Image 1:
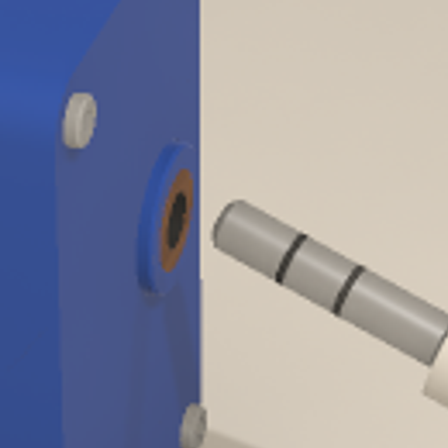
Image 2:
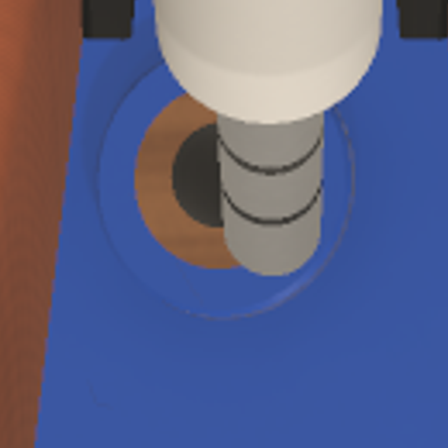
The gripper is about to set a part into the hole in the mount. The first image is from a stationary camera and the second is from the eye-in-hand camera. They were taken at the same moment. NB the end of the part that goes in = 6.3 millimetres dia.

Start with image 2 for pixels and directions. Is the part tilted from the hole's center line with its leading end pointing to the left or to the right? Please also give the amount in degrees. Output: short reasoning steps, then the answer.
Leading end at (272, 232)
20 mm back along its center line: (270, 97)
If it were straight, that would be at (214, 195)
The difference has a component of 52.4 px to the right
At about 17.05 px/mm, that's 52.4 / 17.05 = 3.1 mm
Its rear end leans asin(3.1 / 20) = 9° that way, so its leading end points to the left
Final answer: Left, 9 deg
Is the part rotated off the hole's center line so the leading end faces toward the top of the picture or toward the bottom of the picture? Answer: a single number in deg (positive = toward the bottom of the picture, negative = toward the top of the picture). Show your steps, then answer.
Leading end at (272, 232)
20 mm back along its center line: (270, 97)
If it were straight, that would be at (214, 195)
The difference has a component of 99.1 px toward the top of the picture
At about 18.1 px/mm, that's 99.1 / 18.1 = 5.5 mm
Its rear end leans asin(5.5 / 20) = 16° that way, so its leading end points toward the bottom of the picture
Final answer: 16
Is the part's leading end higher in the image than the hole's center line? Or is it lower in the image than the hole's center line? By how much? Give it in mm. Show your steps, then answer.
Leading end at (272, 232), hole at (220, 174)
Gap along the axis ≈ 7.0 mm
Pushed straight in, it lands at (289, 243)
Its miss has a component of 70.6 px toward the bottom of the picture
Scale that way ≈ 15.3 px/mm
Offset = 70.6 / 15.3 = 4.6 mm
Final answer: Lower, 4.6 mm
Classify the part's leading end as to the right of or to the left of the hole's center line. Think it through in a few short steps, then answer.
Leading end at (272, 232), hole at (220, 174)
Gap along the axis ≈ 7.0 mm
Pushed straight in, it lands at (289, 243)
Its miss has a component of 68.4 px to the right
Scale that way ≈ 14.24 px/mm
Offset = 68.4 / 14.24 = 4.8 mm
Final answer: Right
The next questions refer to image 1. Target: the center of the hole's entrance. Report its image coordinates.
(176, 220)
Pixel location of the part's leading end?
(221, 219)
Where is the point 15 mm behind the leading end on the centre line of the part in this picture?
(334, 282)
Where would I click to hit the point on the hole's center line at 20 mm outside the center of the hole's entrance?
(341, 250)
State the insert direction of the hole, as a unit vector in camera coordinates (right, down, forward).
[-0.94, -0.17, 0.31]
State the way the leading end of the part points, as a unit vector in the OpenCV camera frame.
[-0.84, -0.47, 0.26]
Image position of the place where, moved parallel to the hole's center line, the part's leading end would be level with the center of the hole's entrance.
(163, 209)
